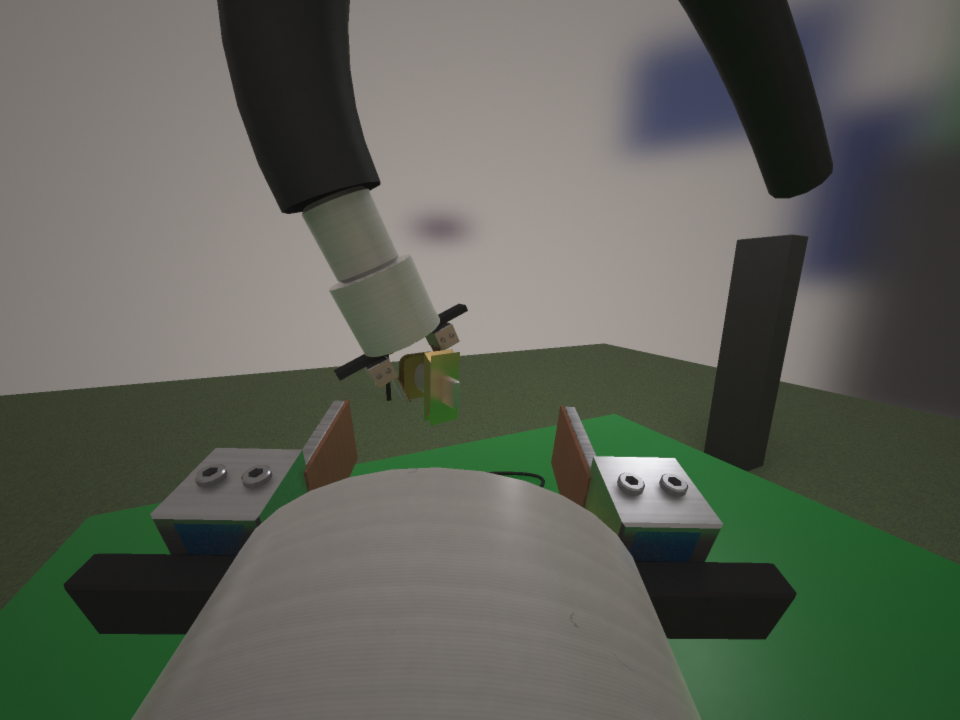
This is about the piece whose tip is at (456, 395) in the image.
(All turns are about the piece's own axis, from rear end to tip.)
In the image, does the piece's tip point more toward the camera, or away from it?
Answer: toward
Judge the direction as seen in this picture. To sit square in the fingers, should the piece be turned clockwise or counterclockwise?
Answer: counterclockwise
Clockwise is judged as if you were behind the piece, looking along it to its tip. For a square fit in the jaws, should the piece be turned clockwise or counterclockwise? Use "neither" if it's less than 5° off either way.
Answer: clockwise
